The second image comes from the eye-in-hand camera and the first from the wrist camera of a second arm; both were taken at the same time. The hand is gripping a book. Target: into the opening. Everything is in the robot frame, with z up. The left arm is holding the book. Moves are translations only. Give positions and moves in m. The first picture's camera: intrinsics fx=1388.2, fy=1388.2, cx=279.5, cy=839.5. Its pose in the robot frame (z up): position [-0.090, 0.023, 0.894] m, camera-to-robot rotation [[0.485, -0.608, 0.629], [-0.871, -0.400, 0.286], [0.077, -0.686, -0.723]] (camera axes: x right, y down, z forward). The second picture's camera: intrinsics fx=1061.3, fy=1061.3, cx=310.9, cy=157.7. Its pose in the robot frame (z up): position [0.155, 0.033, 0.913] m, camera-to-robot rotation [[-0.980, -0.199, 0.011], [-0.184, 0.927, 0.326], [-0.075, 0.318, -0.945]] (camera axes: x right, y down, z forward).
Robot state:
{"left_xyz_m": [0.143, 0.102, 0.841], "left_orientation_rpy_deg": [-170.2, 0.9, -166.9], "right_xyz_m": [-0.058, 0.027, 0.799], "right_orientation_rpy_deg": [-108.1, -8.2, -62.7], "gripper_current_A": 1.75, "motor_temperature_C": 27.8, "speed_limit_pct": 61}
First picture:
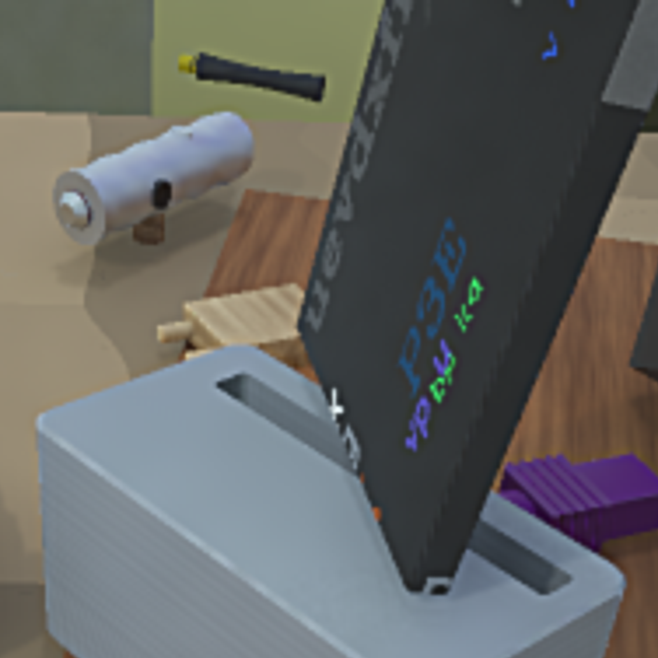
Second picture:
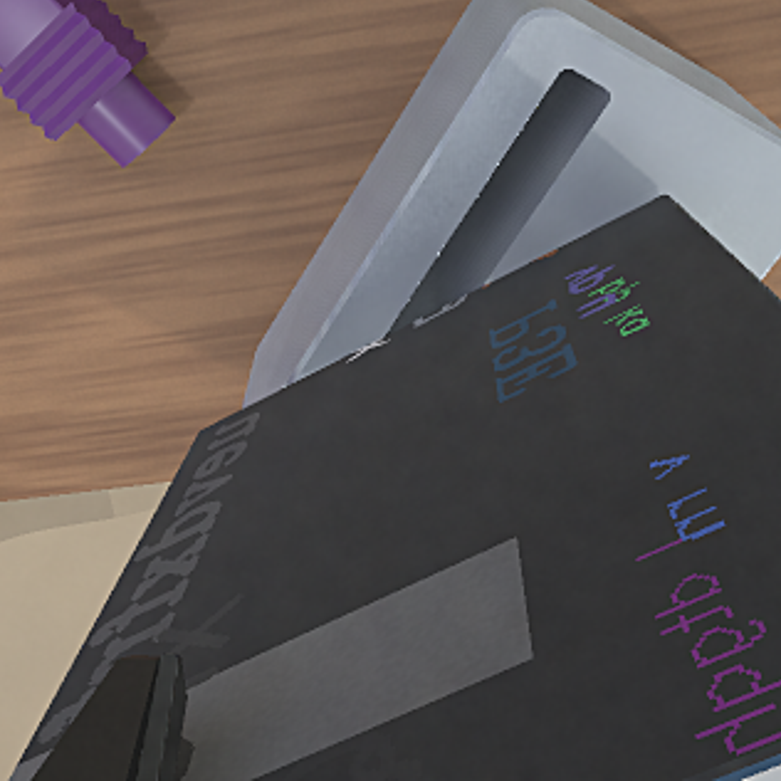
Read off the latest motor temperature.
27.8 C
